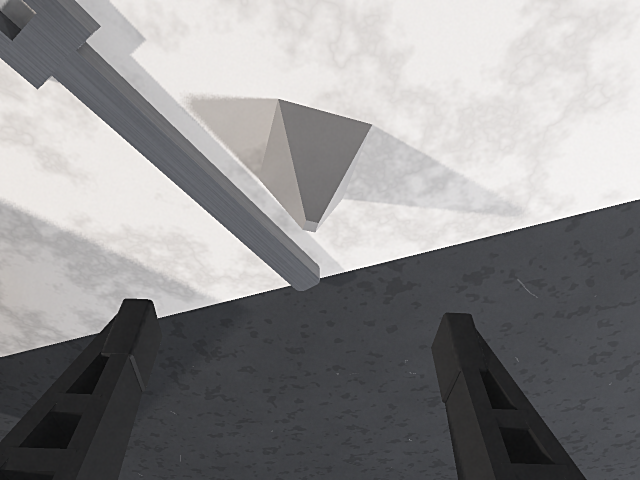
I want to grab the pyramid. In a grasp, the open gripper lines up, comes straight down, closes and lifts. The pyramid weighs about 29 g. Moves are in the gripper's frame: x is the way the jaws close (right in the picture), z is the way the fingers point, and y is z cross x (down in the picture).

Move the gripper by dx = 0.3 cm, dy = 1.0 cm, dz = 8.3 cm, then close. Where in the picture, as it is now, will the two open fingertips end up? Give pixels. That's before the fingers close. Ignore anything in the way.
[232, 157] and [399, 166]

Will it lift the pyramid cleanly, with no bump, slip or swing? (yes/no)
no
